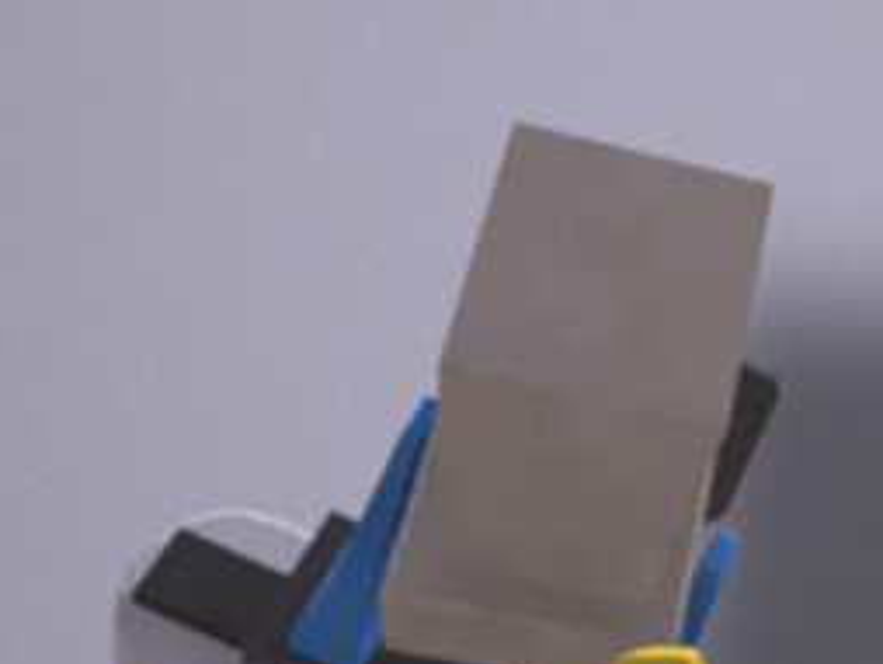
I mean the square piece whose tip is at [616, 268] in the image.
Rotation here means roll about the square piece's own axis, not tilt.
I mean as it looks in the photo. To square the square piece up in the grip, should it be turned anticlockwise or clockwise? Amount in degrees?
Clockwise, 12°

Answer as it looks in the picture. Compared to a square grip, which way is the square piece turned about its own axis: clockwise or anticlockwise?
Anticlockwise
